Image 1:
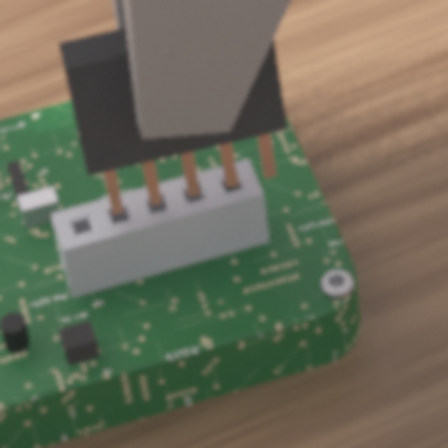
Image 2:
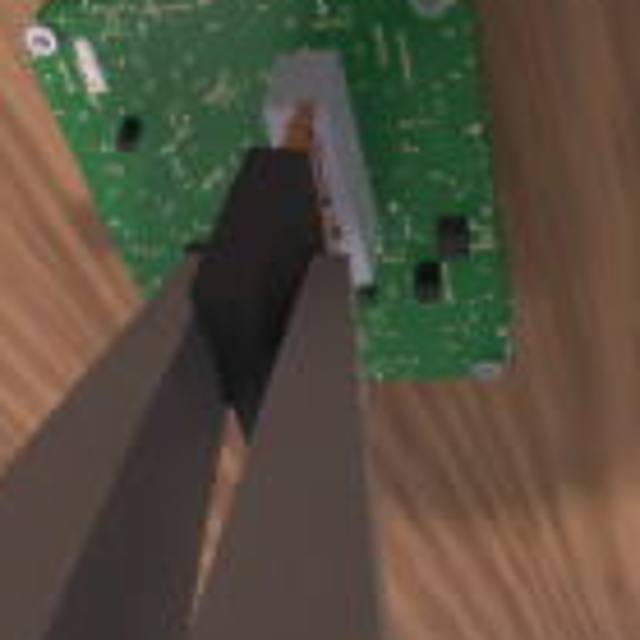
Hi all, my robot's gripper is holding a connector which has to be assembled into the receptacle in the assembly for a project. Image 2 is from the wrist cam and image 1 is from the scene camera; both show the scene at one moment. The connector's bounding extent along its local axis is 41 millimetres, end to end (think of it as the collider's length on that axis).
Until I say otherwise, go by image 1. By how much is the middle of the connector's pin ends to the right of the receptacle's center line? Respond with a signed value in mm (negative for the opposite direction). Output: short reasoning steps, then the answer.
Leading end at (193, 191), receptacle at (157, 203)
Gap along the axis ≈ 2.8 mm
Pushed straight in, it lands at (195, 201)
Its miss has a component of 38.0 px to the right
Scale that way ≈ 4.88 px/mm
Offset = 38.0 / 4.88 = 7.8 mm
Answer: 7.8

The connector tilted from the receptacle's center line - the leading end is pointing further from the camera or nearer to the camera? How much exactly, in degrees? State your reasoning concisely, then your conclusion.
Leading end at (193, 191)
10 mm back along its center line: (186, 153)
If it were straight, that would be at (188, 157)
The difference has a component of 4.3 px further from the camera
At about 3.59 px/mm, that's 4.3 / 3.59 = 1.2 mm
Its rear end leans asin(1.2 / 10) = 7° that way, so its leading end points nearer to the camera
Answer: nearer, 7°

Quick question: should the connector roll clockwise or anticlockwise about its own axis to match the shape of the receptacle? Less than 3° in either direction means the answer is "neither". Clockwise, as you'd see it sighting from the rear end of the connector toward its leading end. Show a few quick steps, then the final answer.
Across its leading end, its midline runs from (111, 210) to (275, 172)
Matched to the receptacle, that would run from (112, 214) to (274, 168)
So it's rolled about 4° clockwise
Answer: anticlockwise
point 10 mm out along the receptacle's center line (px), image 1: (151, 170)
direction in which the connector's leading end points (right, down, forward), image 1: [0.15, 0.83, 0.54]
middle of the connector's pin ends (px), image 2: (321, 181)
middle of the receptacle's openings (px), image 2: (320, 202)
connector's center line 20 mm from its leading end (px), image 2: (289, 274)
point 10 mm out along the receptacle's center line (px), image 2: (313, 246)
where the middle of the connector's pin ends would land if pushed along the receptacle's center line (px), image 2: (323, 169)
